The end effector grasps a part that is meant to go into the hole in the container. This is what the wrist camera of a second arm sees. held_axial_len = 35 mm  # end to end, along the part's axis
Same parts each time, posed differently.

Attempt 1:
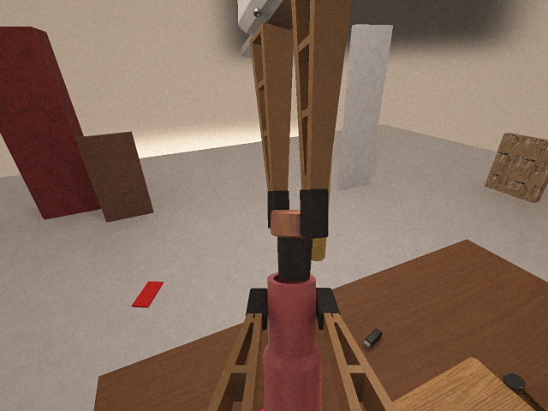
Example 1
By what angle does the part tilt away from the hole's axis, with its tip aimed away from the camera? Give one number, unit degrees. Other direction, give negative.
-1
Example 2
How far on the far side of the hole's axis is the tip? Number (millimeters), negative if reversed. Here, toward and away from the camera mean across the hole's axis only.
1.5
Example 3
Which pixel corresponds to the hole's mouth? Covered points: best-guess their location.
(291,278)
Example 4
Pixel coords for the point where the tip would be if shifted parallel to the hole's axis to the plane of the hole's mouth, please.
(294,277)

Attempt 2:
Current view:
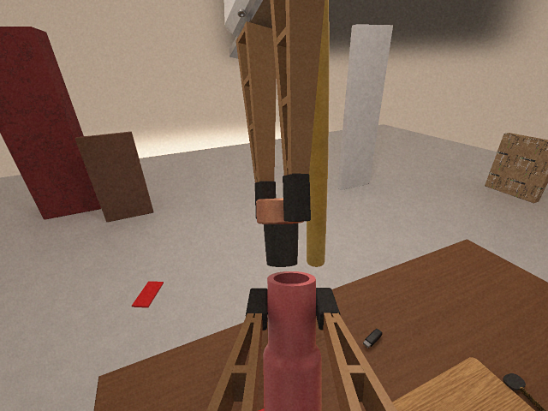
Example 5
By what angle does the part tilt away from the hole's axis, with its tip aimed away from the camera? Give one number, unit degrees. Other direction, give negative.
-2
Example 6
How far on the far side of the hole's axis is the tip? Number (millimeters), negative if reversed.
3.7
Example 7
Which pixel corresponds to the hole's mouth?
(291,278)
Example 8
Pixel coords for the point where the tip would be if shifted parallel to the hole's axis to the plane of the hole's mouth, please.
(282,275)

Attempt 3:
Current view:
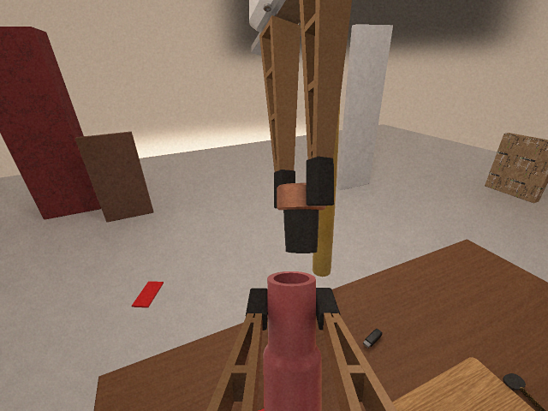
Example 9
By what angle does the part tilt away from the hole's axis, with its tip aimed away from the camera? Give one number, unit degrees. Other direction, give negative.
-5
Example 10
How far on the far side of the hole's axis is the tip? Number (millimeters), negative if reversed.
2.4
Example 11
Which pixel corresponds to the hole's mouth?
(291,278)
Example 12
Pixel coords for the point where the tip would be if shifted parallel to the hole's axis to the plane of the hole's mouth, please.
(301,276)

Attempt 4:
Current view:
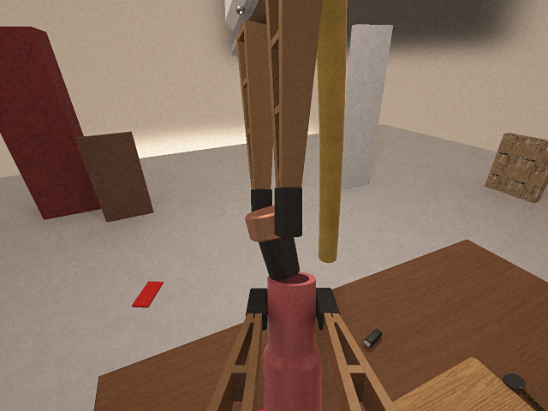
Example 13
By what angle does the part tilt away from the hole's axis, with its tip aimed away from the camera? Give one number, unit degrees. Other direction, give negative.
7
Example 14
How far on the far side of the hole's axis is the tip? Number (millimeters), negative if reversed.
1.7
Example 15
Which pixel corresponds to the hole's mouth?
(291,278)
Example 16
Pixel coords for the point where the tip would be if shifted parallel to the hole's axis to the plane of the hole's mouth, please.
(284,277)
